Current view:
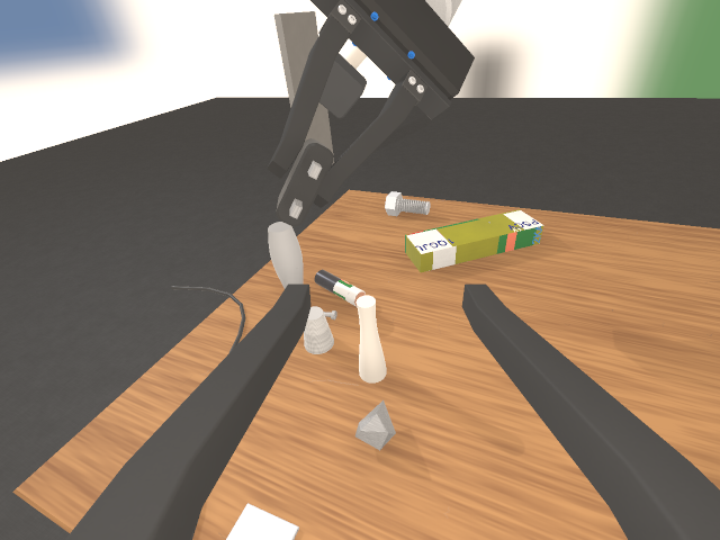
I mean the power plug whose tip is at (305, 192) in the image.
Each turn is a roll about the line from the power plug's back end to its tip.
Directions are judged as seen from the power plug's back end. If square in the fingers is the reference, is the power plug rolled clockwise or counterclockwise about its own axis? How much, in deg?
Clockwise, 10°
